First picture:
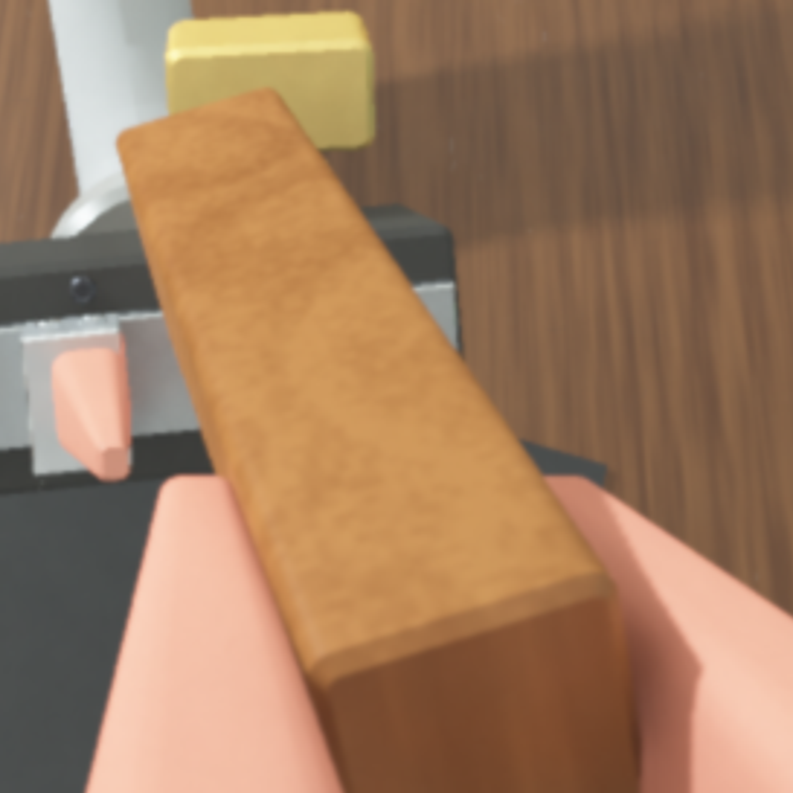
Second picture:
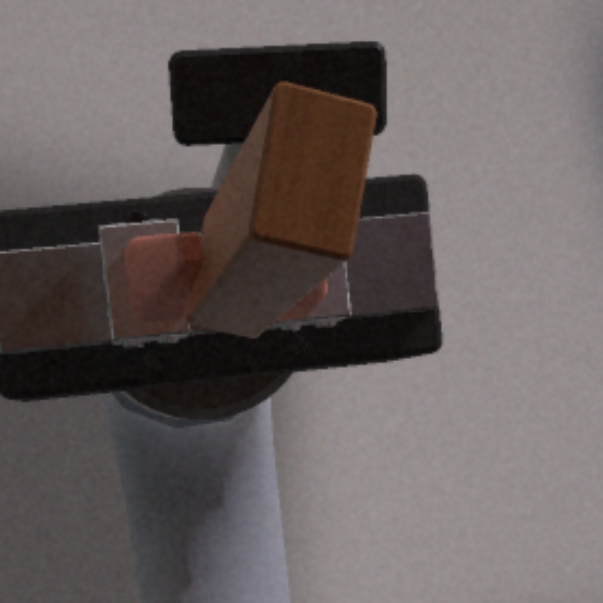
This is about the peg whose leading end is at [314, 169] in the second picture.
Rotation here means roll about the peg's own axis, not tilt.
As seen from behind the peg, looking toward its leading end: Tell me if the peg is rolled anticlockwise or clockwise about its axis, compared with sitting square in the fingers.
Anticlockwise
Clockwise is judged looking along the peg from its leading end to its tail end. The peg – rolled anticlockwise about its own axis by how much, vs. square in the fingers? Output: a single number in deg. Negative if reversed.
-17
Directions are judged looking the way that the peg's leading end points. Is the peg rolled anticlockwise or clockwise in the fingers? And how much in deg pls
17° anticlockwise
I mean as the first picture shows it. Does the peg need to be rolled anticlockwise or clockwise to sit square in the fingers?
Clockwise
